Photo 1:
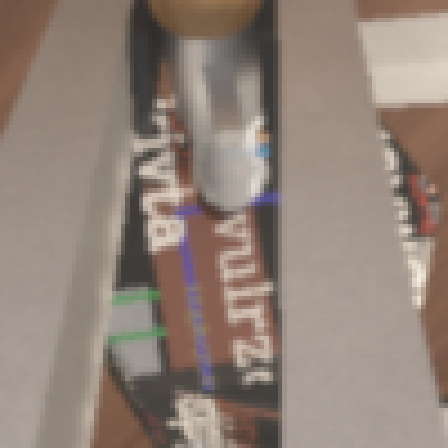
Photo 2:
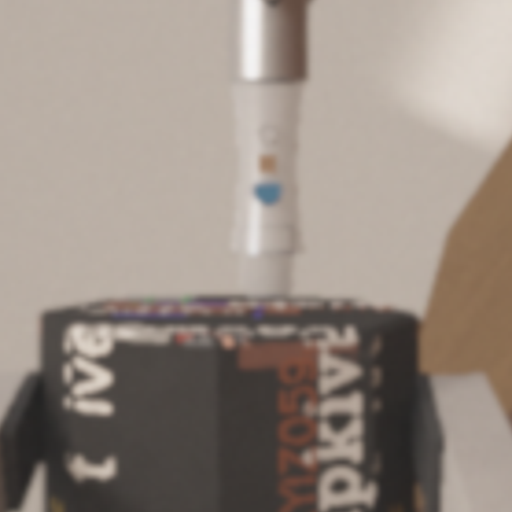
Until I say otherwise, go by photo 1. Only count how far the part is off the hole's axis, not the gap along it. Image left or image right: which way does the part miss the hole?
Image right
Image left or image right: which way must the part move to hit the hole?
Image left
